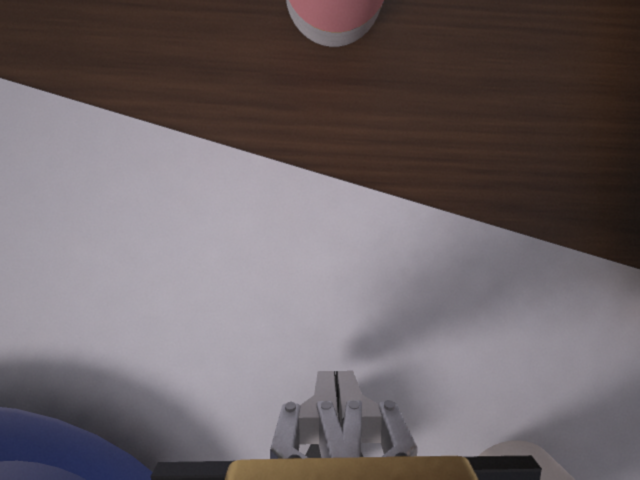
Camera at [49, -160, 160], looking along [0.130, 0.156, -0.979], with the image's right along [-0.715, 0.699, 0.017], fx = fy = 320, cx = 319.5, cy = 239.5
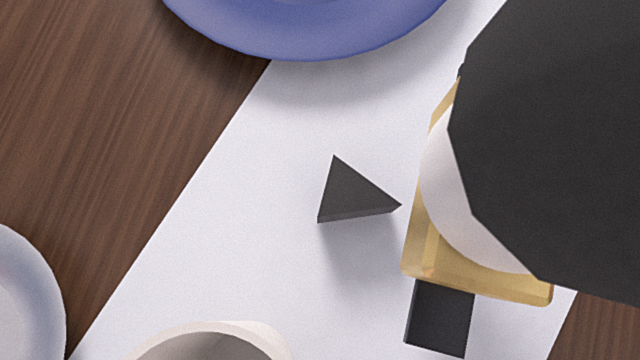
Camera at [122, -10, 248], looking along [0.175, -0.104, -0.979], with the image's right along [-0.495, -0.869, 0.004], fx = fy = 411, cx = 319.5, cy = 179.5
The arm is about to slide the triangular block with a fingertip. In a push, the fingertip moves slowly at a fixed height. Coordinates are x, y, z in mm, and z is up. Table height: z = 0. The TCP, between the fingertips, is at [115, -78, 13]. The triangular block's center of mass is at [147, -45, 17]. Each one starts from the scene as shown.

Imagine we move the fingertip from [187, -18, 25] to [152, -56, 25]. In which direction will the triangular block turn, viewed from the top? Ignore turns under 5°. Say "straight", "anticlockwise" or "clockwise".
clockwise

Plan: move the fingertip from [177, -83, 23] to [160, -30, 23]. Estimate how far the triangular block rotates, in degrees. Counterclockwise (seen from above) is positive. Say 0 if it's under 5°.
65

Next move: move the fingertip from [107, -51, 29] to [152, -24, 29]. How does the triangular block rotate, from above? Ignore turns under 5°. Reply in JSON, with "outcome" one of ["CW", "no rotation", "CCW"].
{"outcome": "CW"}

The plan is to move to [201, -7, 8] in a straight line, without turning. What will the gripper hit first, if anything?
The triangular block

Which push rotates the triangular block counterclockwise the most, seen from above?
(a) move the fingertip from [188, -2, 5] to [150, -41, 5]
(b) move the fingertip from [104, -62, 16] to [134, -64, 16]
(b)
